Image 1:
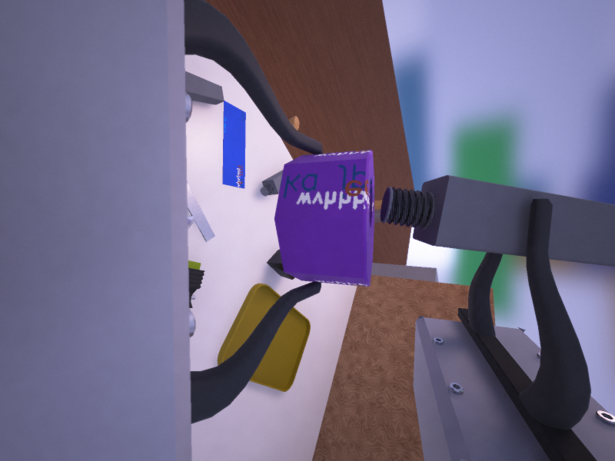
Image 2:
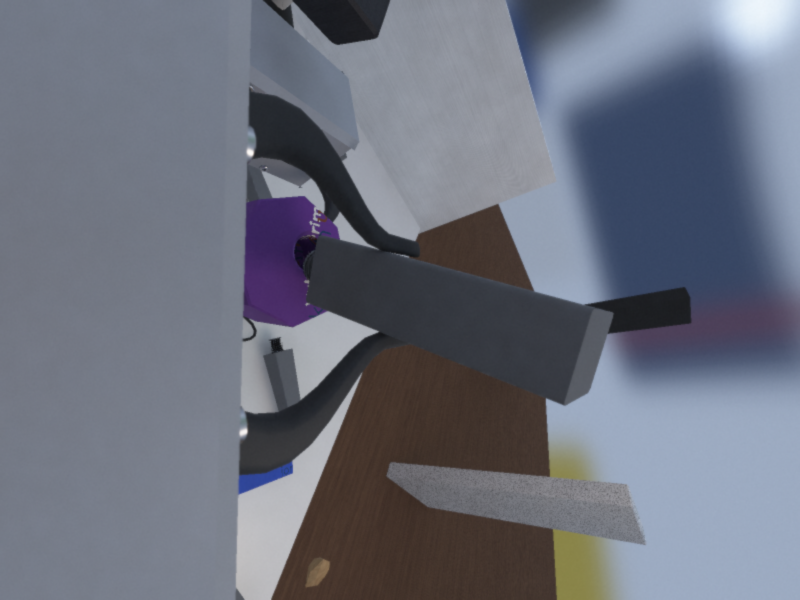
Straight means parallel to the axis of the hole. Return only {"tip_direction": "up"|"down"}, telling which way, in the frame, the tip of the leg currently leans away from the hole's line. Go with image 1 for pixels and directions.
{"tip_direction": "up"}

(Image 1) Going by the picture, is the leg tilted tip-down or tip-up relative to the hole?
tip-up

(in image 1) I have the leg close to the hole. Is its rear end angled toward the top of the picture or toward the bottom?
Bottom

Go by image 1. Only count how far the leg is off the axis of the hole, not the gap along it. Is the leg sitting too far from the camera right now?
Yes

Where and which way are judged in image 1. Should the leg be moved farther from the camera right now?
No

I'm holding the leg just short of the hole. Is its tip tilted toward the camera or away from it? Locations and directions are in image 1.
Toward the camera.
